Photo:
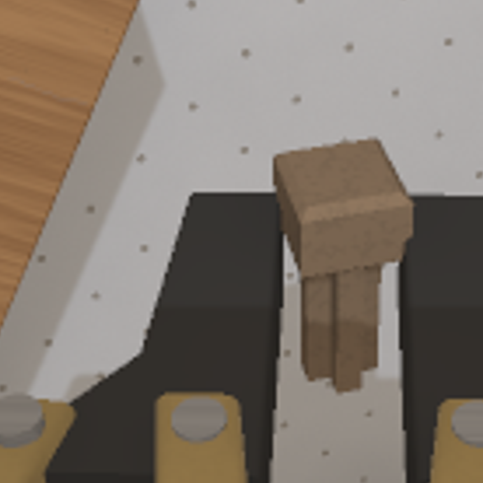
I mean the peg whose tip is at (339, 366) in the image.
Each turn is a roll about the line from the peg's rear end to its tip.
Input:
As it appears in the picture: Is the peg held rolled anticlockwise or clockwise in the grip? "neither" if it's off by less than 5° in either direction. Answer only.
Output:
Anticlockwise

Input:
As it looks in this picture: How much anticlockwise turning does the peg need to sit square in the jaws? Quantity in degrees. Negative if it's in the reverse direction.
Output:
-16

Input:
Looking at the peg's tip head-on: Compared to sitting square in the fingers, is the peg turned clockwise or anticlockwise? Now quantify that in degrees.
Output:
16° clockwise
